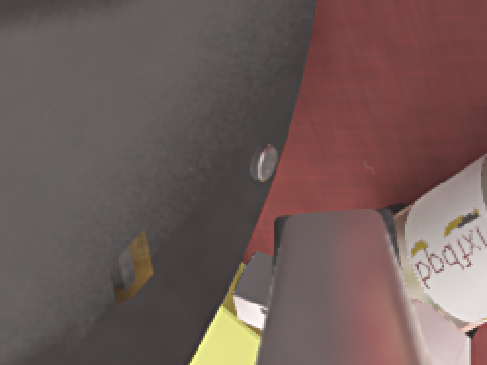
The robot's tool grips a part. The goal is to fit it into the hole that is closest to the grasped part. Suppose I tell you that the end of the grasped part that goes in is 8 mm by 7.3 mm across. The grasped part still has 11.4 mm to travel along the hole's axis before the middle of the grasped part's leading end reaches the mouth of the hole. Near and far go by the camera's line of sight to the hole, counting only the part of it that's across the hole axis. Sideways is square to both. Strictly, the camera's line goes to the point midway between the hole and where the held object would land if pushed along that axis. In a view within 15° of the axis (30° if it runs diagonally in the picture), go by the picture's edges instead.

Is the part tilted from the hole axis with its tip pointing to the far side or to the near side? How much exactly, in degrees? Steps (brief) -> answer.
If it were straight, the part would be seen about 65° from end-on
It's seen about 66° from end-on
Its back end leans 66 - 65 = 1° to the far side, so its tip points to the near side
Answer: 1 degree to the near side

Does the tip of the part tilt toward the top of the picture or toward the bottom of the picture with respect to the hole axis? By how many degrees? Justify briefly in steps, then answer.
Tip at (246, 286)
10 mm back along its center line: (306, 310)
If it were straight, that would be at (306, 309)
The difference has a component of 1.3 px toward the bottom of the picture
At about 7.54 px/mm, that's 1.3 / 7.54 = 0.2 mm
Its back end leans asin(0.2 / 10) = 1° that way, so its tip points toward the top of the picture
Answer: 1 degree up

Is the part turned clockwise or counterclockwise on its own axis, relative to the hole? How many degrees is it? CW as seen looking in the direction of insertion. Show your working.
Across its tip, its midline runs from (233, 306) to (259, 267)
Matched to the hole, that would run from (233, 304) to (259, 269)
So it's rolled about 7° counterclockwise
Answer: 7 degrees counterclockwise

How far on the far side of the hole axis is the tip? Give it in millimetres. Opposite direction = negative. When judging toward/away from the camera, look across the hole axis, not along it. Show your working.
Tip at (246, 286), hole at (131, 270)
Gap along the axis ≈ 11.4 mm
Pushed straight in, it lands at (183, 261)
Its miss has a component of 44.9 px to the far side
Scale that way ≈ 3.45 px/mm
Offset = 44.9 / 3.45 = 13.0 mm
Answer: 13.0
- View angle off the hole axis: 58 degrees
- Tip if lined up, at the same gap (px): (199, 297)
